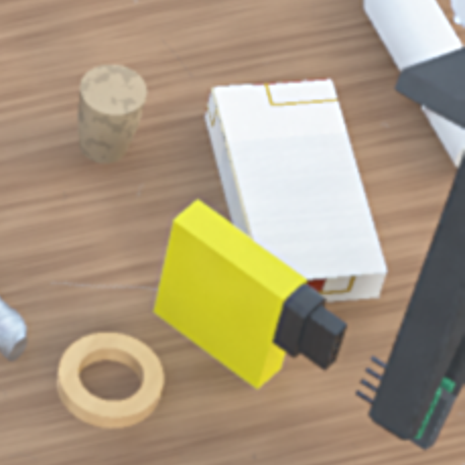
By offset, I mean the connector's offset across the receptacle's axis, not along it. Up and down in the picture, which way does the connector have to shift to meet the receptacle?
Up
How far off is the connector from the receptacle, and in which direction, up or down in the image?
1 mm down
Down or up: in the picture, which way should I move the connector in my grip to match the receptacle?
up
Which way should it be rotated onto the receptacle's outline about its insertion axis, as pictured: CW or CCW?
CCW
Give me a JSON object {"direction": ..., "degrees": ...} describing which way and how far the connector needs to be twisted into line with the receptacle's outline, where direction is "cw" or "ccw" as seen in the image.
{"direction": "ccw", "degrees": 23.6}
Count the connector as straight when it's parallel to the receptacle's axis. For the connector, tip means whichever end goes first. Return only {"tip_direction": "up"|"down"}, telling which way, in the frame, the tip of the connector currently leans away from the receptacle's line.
{"tip_direction": "down"}
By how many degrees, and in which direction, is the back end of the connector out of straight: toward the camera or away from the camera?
4.2°, toward the camera
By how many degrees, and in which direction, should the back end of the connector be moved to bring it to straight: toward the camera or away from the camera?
4.2°, away from the camera
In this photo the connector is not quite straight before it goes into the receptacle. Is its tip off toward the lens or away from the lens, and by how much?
Away from the lens, 4.2°
